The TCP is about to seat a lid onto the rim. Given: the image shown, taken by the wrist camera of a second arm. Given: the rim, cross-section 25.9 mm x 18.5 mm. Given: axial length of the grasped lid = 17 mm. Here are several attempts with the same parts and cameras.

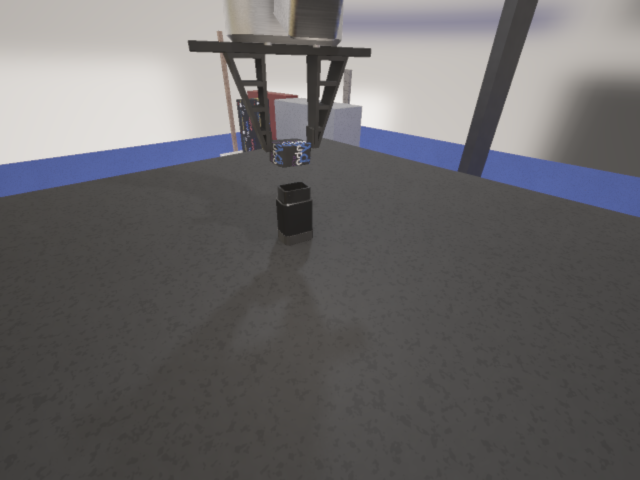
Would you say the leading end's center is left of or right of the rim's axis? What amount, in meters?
left, 0.0026 m
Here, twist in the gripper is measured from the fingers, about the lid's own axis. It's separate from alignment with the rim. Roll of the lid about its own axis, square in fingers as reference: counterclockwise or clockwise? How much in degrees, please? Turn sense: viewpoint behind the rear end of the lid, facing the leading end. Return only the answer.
counterclockwise, 15°
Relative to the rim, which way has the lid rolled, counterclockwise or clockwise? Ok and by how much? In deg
counterclockwise, 8°

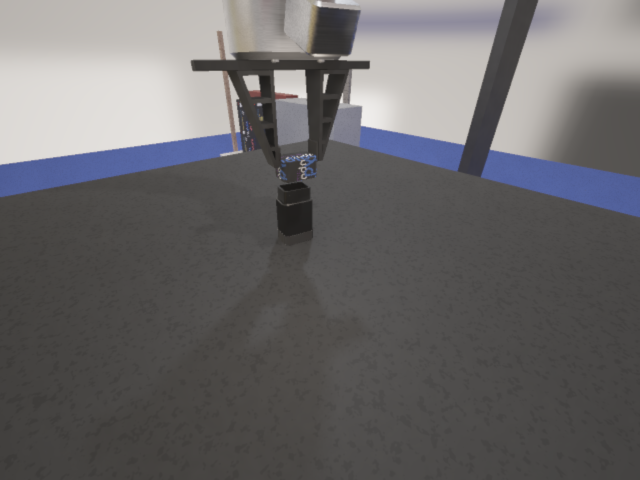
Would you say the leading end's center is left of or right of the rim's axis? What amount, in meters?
right, 0.0024 m
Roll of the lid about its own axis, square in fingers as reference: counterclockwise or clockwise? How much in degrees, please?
0°
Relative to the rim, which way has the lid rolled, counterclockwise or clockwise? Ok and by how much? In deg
0°

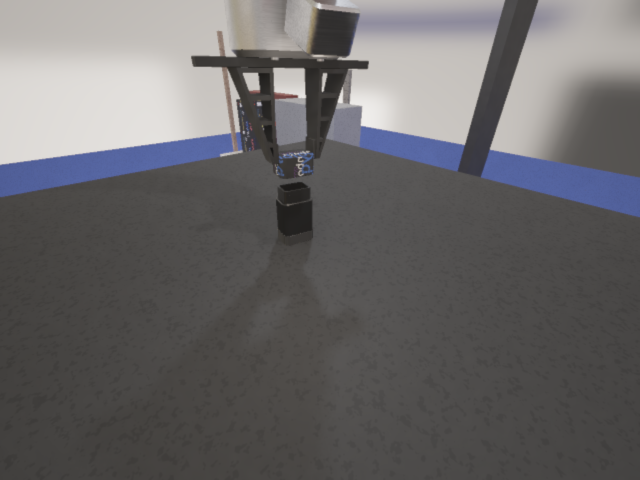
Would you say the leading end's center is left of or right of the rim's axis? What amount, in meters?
0.0000 m
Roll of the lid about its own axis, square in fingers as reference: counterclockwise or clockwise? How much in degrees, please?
0°
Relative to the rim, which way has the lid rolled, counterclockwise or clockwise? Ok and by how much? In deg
0°

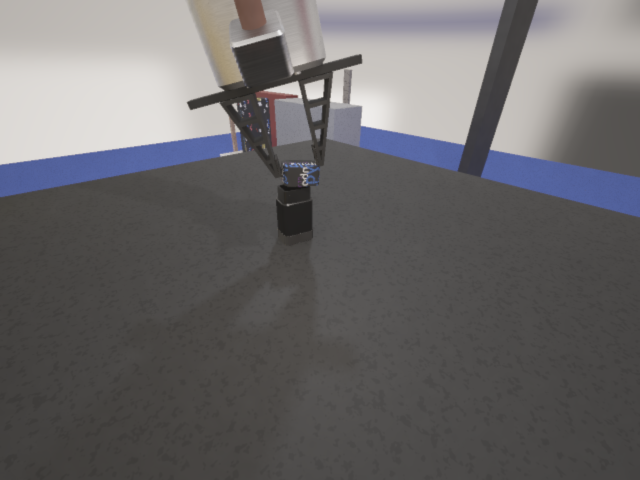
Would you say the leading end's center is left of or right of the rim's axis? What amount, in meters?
right, 0.0055 m
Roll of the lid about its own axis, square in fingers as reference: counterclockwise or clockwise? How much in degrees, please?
counterclockwise, 11°
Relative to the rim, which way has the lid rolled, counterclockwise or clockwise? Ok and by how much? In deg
clockwise, 12°

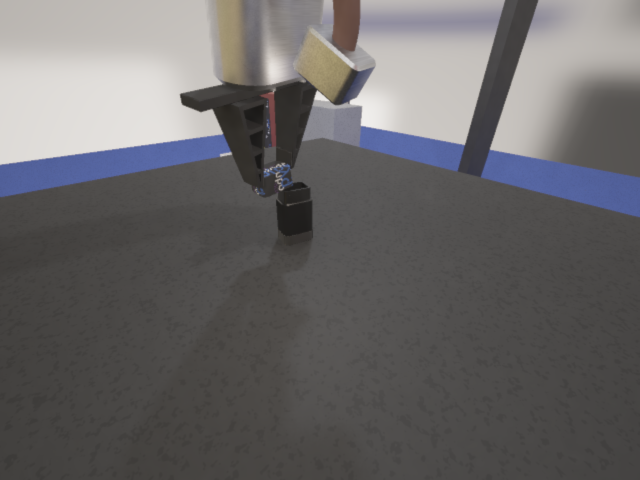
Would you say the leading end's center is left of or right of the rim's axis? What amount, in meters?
left, 0.0182 m
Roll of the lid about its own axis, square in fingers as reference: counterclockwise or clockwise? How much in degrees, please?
clockwise, 20°
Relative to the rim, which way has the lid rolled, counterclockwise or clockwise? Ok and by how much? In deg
counterclockwise, 10°
